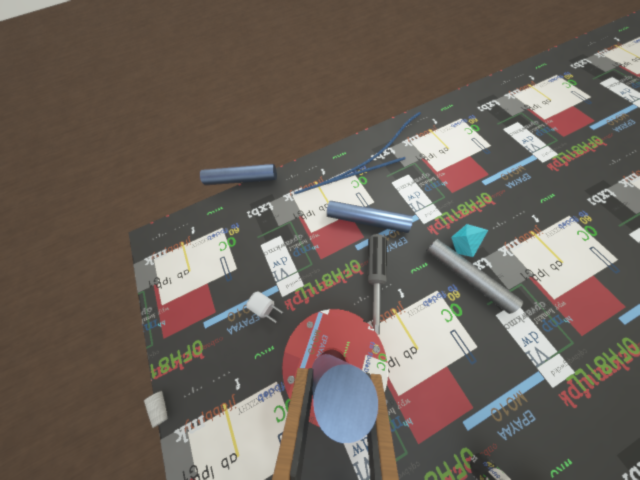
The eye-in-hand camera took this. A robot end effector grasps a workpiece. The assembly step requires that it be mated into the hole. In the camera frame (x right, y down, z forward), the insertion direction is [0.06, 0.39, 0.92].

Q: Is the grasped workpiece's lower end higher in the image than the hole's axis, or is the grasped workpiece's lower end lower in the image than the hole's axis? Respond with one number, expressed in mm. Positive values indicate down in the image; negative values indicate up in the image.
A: -1.1
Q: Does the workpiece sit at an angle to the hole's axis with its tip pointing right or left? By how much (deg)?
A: Left, 7 deg
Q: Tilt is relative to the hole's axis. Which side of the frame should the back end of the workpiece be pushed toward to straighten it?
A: Left
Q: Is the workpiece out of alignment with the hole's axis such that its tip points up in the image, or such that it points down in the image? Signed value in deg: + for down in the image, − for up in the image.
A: 2
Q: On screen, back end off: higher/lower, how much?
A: Higher, 2°
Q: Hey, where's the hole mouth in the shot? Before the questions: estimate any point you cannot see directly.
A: (331, 367)
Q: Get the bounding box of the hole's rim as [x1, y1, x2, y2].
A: [316, 349, 347, 385]
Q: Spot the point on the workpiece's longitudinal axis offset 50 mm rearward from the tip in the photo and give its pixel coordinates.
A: (331, 378)
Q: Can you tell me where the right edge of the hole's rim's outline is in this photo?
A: (347, 367)
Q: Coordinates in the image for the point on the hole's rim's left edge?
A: (316, 366)
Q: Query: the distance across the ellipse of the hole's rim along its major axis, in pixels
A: 36 px
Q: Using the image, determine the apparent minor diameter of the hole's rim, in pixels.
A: 31 px
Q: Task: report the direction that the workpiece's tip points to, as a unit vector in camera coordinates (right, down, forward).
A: [-0.06, 0.43, 0.90]
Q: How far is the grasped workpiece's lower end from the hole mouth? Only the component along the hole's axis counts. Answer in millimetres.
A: Hard to tell when looking along the axis: roughly 30 to 56 mm. A look from the side would help.
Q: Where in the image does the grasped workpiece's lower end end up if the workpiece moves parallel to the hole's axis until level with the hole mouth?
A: (328, 365)
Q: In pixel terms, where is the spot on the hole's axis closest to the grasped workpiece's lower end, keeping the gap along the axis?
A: (330, 372)
